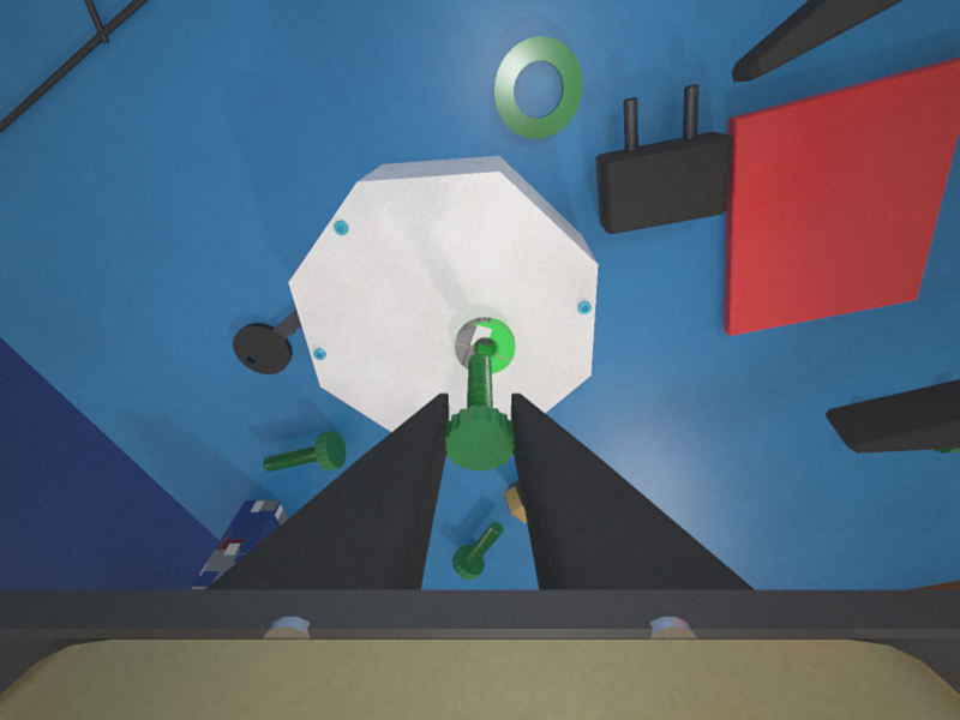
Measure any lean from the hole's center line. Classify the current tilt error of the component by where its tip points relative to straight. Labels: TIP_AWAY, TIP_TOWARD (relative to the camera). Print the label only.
TIP_TOWARD
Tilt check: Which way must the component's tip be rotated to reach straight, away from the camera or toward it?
The tip must be rotated 4.1° away from the camera.
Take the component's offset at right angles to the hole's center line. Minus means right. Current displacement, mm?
1.5 mm
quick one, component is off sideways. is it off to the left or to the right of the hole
to the left
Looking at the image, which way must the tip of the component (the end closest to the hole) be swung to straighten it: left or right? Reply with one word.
right
